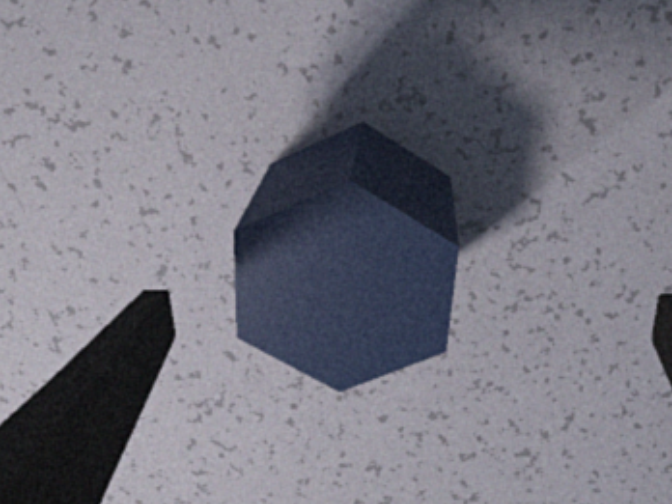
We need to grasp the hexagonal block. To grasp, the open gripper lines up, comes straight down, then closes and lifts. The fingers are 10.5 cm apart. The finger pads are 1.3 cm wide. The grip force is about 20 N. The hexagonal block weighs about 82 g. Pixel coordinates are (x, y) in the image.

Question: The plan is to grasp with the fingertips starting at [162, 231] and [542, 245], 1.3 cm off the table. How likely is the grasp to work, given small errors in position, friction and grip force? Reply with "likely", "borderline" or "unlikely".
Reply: likely
